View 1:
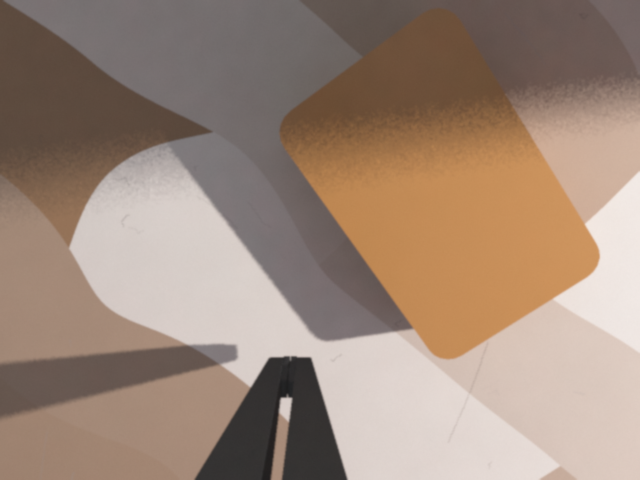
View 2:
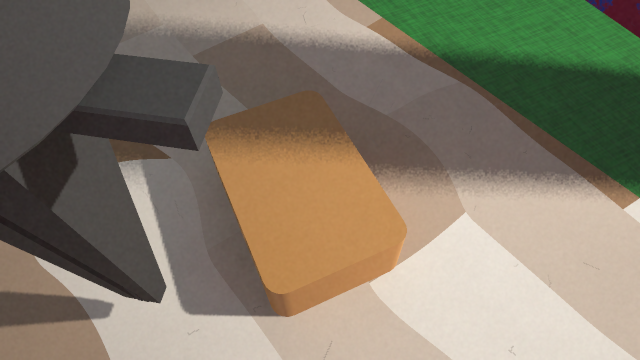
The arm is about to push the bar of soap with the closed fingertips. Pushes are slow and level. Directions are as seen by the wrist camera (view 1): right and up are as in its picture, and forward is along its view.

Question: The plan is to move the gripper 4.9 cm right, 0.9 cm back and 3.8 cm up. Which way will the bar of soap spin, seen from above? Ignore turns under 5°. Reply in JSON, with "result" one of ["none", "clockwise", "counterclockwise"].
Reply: {"result": "counterclockwise"}
